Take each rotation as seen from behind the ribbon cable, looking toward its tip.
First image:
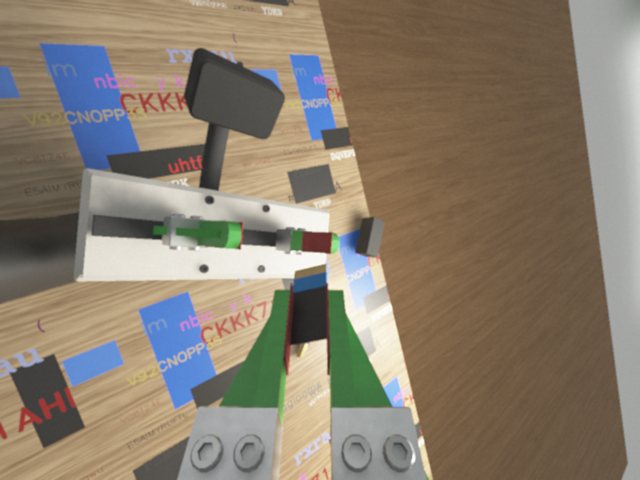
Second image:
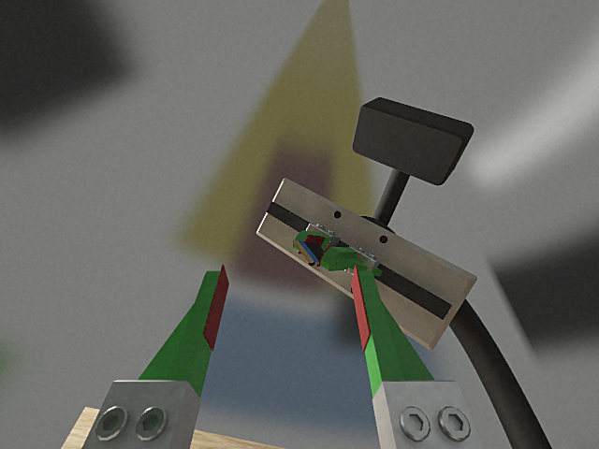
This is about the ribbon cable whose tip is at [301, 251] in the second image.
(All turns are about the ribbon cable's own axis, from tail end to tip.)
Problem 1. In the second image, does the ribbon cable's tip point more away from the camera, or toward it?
Toward
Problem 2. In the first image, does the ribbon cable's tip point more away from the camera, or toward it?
Away
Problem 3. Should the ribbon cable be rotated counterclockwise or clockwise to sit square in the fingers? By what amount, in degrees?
Clockwise, 19°
